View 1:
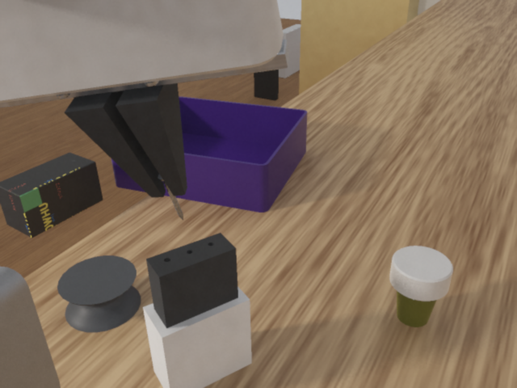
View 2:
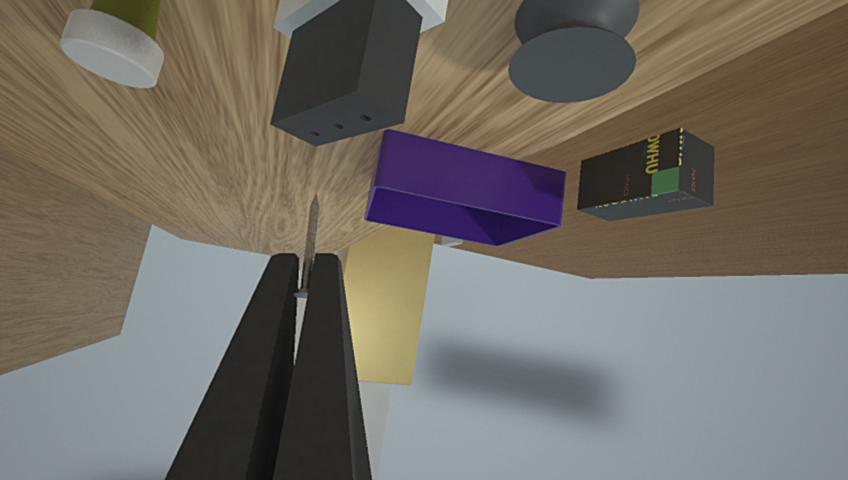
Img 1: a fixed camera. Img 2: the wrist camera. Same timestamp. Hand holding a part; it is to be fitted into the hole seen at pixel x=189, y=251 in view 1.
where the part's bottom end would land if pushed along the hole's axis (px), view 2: (332, 116)
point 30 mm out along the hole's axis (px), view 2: (317, 224)
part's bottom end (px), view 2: (316, 194)
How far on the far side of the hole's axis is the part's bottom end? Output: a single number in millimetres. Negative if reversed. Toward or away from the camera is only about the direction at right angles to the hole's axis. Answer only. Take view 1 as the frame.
-5.4
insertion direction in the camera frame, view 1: [0.02, 0.87, 0.50]
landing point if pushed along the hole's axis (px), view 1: (187, 258)
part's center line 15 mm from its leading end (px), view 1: (172, 196)
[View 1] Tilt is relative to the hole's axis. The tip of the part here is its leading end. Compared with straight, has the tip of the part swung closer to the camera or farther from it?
farther
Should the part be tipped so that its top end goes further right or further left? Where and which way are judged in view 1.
right
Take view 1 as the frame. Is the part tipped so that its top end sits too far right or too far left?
left
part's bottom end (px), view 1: (183, 219)
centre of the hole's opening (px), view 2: (338, 126)
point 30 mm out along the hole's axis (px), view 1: (184, 200)
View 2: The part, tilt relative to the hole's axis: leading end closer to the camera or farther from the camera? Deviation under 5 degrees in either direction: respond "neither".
farther
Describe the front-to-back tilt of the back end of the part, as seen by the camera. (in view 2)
Leaning toward the camera
